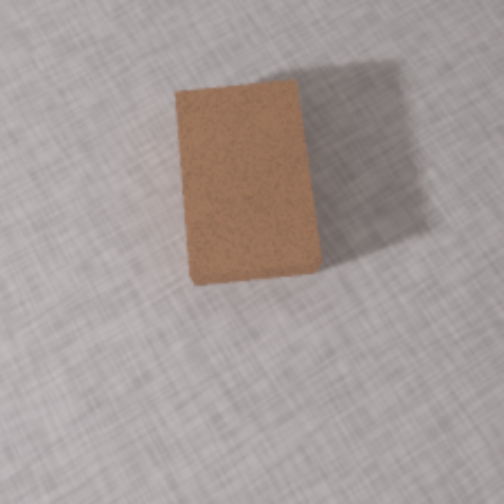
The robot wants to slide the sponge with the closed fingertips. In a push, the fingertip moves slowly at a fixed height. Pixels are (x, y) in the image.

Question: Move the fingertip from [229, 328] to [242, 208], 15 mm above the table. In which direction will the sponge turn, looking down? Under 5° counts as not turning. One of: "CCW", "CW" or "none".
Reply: none
